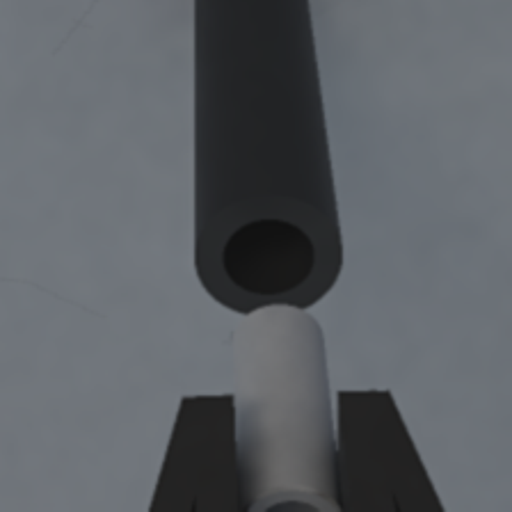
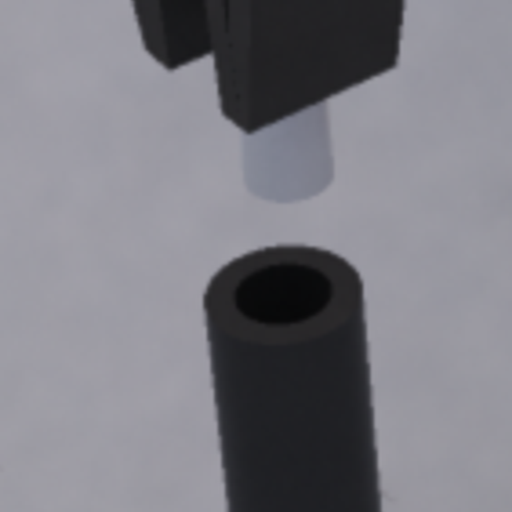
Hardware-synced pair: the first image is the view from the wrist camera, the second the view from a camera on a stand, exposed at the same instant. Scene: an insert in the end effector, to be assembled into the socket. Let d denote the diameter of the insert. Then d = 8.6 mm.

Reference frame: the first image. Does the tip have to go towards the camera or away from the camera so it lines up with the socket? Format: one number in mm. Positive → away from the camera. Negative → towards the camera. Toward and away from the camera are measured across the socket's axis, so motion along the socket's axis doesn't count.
1.7
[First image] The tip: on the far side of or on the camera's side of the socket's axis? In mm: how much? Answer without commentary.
1.7 mm to the camera's side
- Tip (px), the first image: (278, 342)
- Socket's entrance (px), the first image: (268, 257)
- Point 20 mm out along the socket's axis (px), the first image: (279, 407)
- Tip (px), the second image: (289, 175)
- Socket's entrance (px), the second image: (283, 294)
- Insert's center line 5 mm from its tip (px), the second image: (284, 133)
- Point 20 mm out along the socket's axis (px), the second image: (266, 128)
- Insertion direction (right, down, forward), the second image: [-0.02, 0.82, 0.57]
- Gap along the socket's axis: 13.8 mm
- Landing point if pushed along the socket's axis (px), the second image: (299, 288)
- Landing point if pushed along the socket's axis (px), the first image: (271, 243)
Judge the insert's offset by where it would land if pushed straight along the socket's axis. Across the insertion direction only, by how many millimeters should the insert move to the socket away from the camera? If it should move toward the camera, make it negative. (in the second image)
-0.6 mm
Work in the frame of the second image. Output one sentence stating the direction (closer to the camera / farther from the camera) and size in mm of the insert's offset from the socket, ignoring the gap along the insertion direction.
The insert is 0.6 mm farther from the camera.
